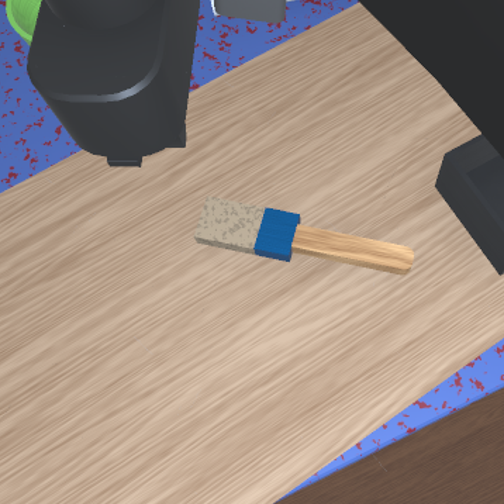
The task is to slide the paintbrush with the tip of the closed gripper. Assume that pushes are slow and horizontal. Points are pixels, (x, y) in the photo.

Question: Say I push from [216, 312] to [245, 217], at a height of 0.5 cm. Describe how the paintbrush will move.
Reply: It slides, and turns clockwise by about 20° (seen from above).
